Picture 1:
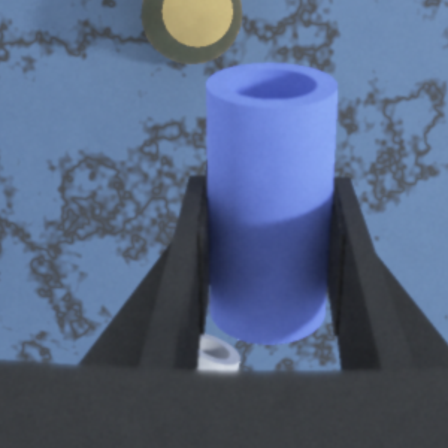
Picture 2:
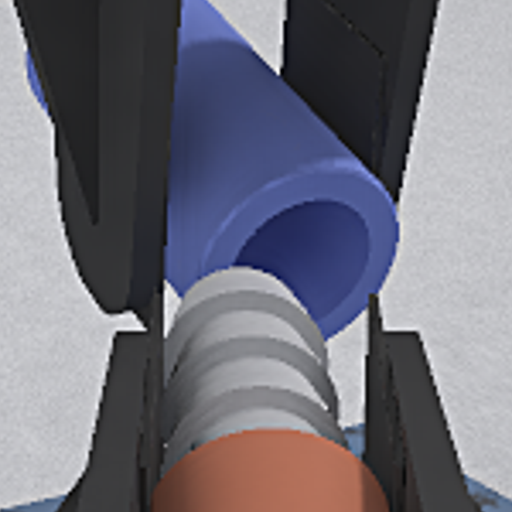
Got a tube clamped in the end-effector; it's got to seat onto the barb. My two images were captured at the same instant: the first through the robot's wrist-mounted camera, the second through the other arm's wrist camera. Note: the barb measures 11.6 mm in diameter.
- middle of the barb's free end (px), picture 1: (212, 348)
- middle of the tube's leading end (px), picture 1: (267, 311)
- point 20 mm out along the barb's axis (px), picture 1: (263, 236)
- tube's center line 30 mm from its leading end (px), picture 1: (271, 129)
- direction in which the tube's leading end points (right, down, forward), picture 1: [-0.01, 0.94, 0.34]
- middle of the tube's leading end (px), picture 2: (300, 267)
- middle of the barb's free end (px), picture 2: (238, 326)
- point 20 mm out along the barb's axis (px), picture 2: (223, 217)
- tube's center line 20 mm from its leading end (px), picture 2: (191, 136)
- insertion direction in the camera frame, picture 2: [0.06, 0.36, -0.93]
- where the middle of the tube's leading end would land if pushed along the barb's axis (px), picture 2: (311, 320)
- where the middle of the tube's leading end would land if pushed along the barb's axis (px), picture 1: (244, 360)
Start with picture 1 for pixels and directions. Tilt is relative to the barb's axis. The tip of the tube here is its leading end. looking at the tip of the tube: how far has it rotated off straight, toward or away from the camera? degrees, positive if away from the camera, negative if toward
+17°
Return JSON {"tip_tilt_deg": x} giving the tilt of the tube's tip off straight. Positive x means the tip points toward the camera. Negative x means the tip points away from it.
{"tip_tilt_deg": -17}
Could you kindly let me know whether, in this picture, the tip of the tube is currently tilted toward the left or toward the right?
The tip is tilted toward the right.
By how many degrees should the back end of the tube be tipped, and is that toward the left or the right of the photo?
19°, toward the right.
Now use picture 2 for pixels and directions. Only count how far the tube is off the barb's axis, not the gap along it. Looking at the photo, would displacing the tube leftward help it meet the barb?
Yes
